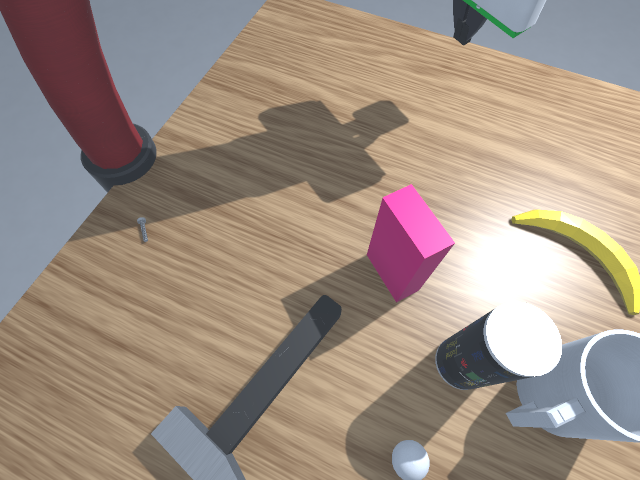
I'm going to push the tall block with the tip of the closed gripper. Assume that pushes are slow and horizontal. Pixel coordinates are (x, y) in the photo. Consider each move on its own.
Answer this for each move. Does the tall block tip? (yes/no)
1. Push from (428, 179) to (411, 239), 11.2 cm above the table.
yes
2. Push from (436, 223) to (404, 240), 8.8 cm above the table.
yes
